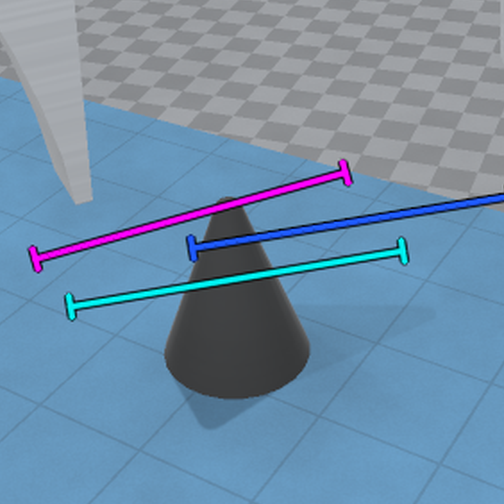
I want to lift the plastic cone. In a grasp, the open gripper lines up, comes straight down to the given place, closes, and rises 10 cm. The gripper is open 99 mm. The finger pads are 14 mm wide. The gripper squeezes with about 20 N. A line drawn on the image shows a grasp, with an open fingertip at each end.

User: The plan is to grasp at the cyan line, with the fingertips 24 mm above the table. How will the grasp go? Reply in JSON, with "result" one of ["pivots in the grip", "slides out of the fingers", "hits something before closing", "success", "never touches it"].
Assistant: {"result": "success"}
